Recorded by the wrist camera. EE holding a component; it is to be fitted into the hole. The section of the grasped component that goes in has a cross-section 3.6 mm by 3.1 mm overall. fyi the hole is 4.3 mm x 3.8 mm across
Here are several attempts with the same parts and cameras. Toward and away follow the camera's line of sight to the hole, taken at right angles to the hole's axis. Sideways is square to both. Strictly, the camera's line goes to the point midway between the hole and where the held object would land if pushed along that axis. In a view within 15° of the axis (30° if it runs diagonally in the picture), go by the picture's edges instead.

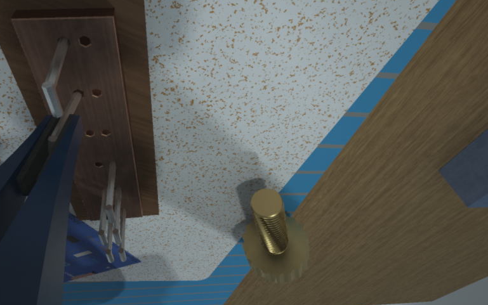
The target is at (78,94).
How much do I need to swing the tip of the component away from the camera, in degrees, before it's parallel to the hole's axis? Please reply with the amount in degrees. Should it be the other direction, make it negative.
-7
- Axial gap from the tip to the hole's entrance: 0.4 mm

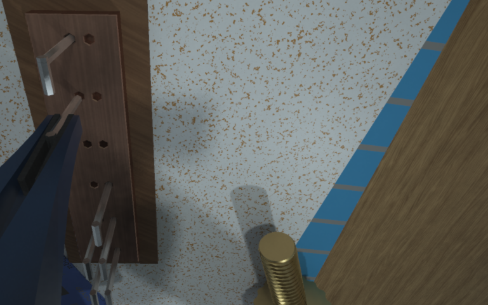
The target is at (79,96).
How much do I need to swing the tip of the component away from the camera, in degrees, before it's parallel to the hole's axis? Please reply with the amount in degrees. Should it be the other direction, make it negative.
0
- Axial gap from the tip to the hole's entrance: 1.8 mm

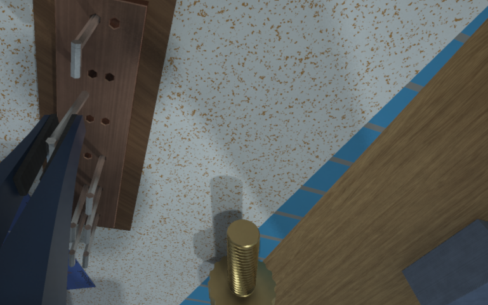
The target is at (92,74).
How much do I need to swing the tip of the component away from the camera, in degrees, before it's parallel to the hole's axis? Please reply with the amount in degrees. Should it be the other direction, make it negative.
7
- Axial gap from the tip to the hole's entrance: 10.7 mm

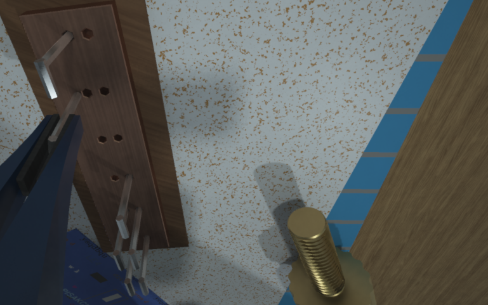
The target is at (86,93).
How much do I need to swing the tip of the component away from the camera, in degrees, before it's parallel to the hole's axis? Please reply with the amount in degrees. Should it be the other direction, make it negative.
2
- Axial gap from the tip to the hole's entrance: 0.5 mm

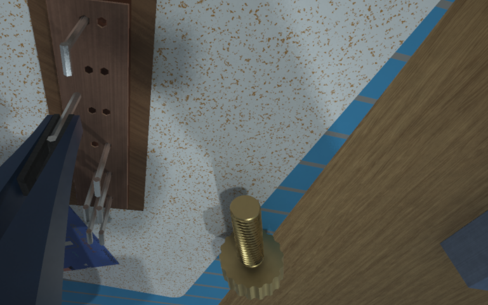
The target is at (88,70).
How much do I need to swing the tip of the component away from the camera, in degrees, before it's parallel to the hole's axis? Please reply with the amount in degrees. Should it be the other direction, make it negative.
-3
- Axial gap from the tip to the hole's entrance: 24.1 mm

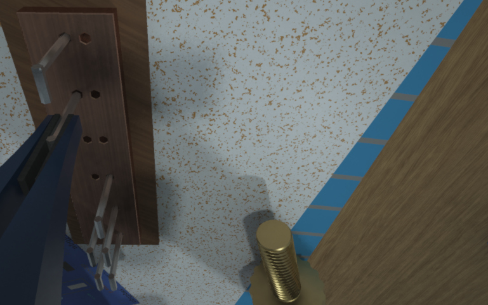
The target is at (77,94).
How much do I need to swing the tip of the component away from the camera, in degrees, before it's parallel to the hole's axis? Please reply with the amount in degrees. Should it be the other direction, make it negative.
0
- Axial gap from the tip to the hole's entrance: 0.2 mm

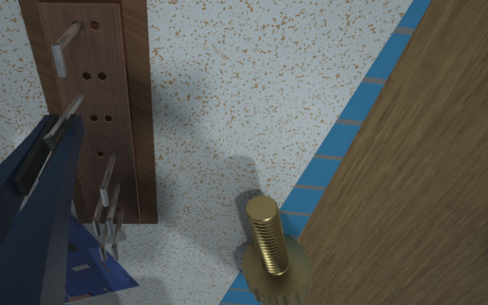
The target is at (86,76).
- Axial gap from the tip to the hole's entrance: 22.7 mm

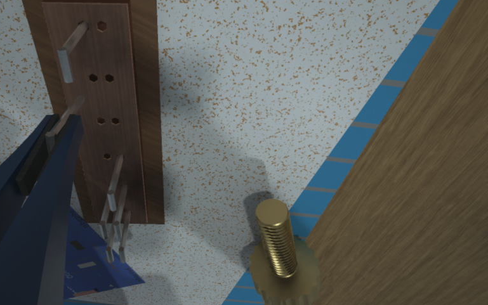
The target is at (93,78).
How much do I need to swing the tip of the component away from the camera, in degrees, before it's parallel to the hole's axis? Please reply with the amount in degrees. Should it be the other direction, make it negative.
-5
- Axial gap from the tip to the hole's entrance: 16.6 mm
